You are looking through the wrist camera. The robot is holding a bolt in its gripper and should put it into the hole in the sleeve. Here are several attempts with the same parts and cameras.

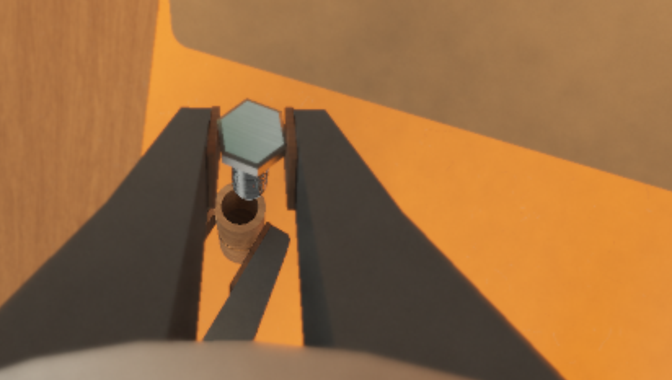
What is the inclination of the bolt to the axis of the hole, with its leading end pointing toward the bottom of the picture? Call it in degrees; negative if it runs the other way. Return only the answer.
0
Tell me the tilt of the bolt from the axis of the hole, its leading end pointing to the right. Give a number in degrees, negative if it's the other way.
-1
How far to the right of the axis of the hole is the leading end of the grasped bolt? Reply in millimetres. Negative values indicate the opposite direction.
2.4
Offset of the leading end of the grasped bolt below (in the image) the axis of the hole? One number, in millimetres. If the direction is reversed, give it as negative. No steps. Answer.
0.3
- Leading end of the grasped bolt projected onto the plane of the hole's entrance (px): (249, 207)

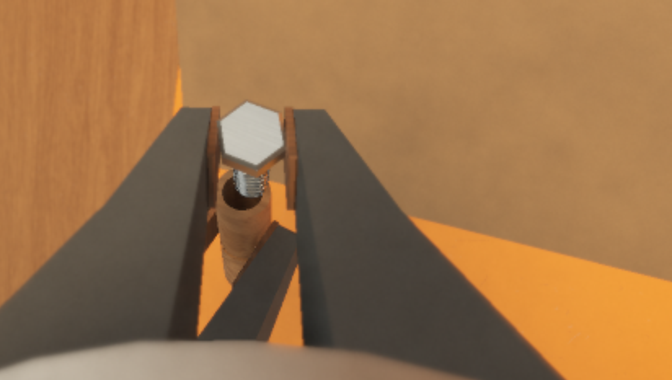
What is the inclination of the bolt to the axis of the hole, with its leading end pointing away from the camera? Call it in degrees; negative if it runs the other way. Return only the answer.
15
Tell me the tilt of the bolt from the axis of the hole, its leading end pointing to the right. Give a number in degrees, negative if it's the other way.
-1
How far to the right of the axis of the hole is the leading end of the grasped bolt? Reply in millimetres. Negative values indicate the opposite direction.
2.2
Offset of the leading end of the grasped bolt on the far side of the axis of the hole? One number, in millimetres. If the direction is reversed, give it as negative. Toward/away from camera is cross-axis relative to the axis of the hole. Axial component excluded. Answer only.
1.5
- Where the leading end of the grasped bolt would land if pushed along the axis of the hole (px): (251, 185)

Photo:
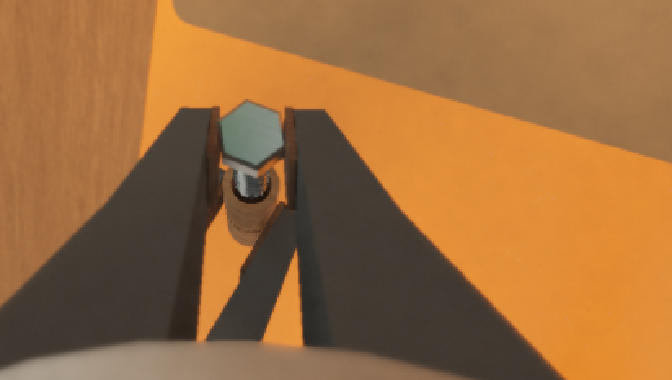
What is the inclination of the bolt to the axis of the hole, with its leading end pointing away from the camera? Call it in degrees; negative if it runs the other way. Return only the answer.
0
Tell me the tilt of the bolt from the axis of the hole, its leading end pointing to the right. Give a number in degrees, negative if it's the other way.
0
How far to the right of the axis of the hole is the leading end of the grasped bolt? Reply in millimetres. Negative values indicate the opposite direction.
0.0
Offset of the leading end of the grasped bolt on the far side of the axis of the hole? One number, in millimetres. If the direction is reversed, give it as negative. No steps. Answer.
0.0
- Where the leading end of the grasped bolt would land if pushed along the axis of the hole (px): (251, 184)

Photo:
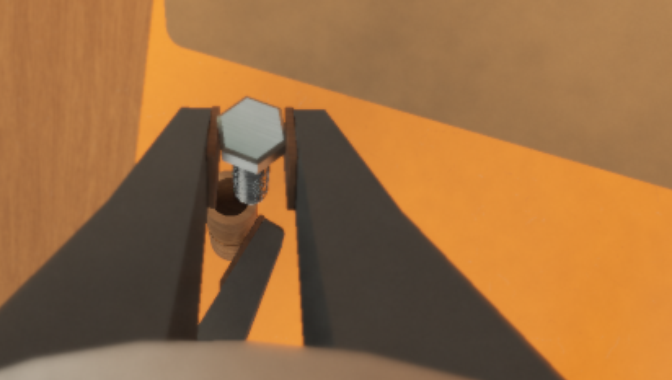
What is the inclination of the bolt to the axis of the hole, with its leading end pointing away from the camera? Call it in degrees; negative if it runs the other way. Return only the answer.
-3
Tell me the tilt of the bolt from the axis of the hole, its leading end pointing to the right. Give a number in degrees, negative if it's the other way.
0
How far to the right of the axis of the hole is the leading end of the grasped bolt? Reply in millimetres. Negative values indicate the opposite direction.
4.8
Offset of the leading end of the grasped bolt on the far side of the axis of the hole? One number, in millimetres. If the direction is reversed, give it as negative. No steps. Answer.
-0.1
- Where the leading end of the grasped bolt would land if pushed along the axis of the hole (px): (250, 196)

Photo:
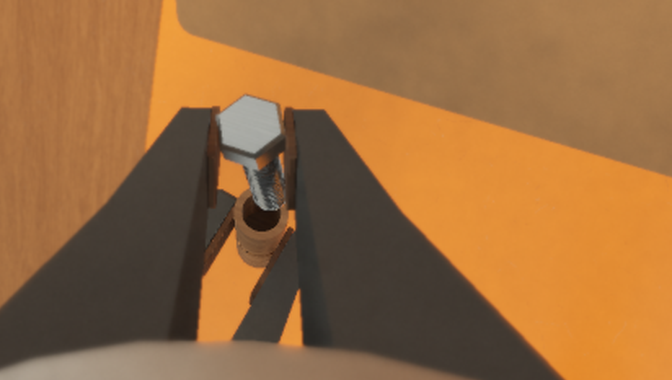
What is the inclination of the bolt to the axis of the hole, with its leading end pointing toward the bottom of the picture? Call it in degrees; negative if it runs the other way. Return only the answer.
9
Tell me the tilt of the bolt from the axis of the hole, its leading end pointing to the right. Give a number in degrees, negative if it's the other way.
8
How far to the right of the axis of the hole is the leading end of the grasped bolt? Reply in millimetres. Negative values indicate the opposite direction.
2.0
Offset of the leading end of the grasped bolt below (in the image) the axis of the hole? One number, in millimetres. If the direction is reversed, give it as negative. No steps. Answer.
-0.9
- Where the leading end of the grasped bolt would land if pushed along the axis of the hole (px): (269, 208)

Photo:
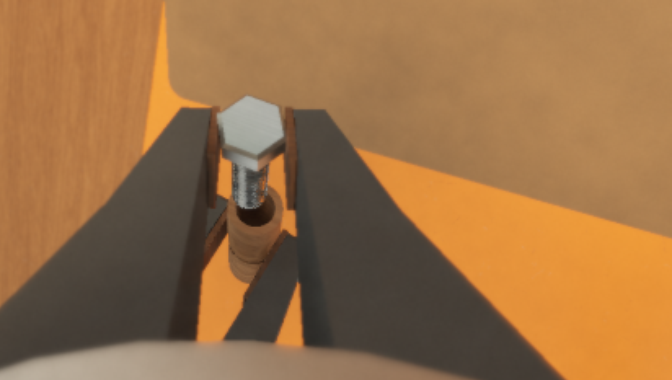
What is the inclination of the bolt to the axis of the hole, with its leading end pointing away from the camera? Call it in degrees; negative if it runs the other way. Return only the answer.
0
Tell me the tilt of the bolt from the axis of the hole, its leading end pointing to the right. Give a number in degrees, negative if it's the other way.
0
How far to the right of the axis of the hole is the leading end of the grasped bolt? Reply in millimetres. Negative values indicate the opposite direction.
-1.6
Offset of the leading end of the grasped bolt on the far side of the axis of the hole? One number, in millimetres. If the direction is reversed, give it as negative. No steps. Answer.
0.3
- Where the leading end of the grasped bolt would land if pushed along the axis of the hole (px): (248, 205)
